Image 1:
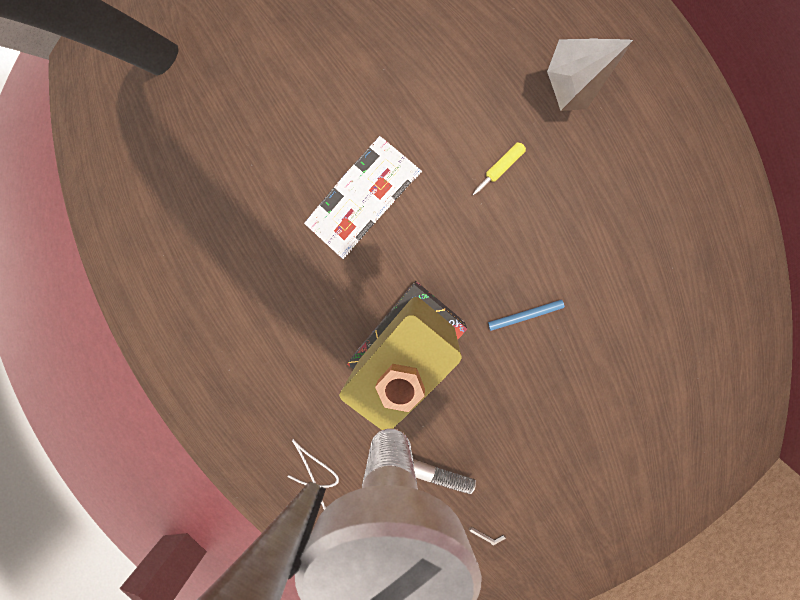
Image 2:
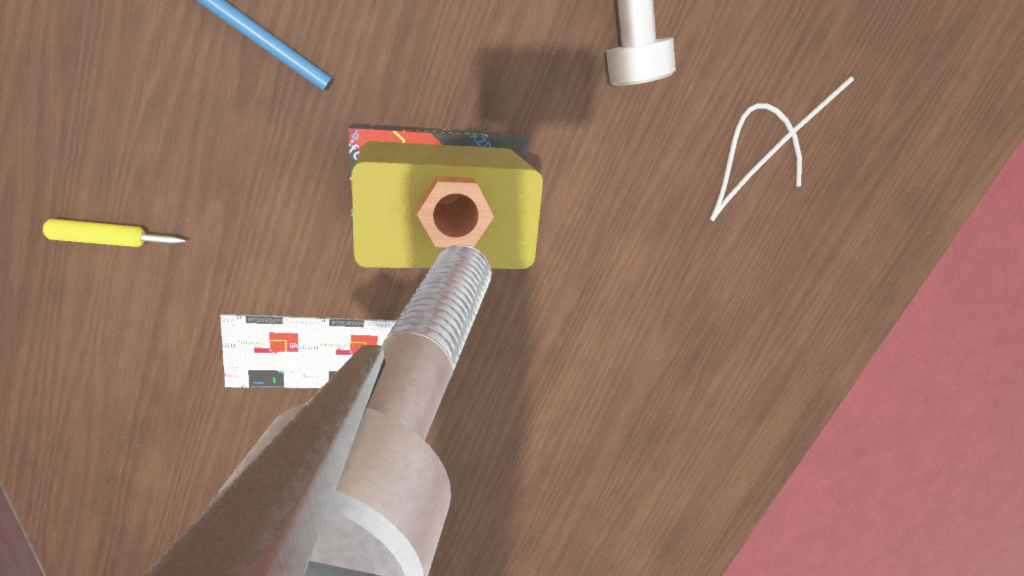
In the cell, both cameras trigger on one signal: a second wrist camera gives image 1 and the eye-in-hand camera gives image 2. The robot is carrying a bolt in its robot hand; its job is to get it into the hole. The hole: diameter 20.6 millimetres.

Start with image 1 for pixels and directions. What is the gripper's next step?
Tilt the bolt's rear end 3 degrees left and 21 degrees to the far side, pivoting on its tip. Shift the bolt 1 mm left and 4 mm to the far side. Then push it straight in.
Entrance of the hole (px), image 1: [399, 391]
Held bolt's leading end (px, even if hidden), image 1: [390, 445]
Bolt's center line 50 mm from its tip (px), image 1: [389, 486]
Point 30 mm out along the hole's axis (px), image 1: [395, 414]
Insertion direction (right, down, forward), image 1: [0.11, -0.19, 0.98]
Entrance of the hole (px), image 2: [456, 215]
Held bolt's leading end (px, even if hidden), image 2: [463, 269]
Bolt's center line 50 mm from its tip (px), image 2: [418, 356]
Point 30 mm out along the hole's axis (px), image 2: [463, 235]
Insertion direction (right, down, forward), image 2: [-0.19, -0.38, 0.90]
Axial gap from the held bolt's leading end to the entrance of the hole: 67 mm
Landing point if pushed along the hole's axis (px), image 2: [447, 216]
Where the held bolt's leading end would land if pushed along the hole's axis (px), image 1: [402, 387]

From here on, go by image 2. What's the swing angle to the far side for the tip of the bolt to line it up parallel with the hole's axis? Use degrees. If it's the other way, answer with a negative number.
0
